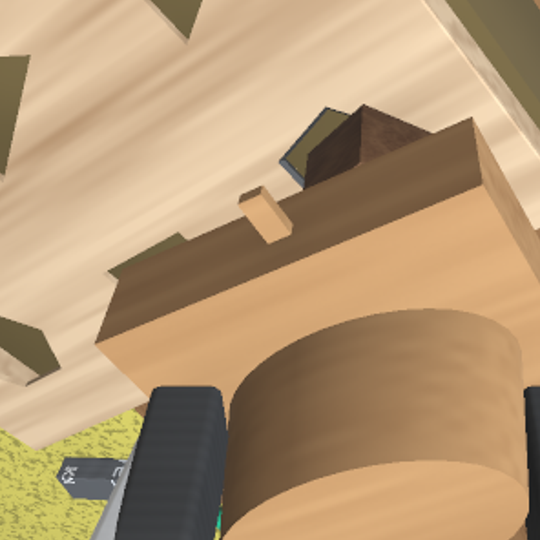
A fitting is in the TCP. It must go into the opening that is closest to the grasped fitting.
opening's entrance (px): [350, 165]
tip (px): [374, 157]
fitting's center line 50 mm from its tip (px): [372, 344]
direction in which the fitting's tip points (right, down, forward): [0.00, -0.57, 0.82]
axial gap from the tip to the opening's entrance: 0.2 cm
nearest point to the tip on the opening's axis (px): [349, 172]
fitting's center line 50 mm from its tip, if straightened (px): [347, 356]
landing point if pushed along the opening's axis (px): [375, 150]
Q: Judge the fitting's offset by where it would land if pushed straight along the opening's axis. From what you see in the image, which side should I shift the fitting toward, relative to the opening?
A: The left
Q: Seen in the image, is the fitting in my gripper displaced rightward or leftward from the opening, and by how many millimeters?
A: Rightward, 5 mm
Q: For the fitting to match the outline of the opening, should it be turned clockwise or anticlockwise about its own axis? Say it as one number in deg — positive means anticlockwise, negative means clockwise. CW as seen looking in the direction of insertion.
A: 8
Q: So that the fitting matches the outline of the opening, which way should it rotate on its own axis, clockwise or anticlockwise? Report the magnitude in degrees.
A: anticlockwise, 8°
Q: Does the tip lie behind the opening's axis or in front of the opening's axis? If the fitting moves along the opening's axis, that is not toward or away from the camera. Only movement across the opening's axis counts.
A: in front
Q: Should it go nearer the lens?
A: No
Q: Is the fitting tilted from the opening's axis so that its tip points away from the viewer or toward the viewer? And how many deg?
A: away, 4°
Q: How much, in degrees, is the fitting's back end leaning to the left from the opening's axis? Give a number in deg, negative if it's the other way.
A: -4
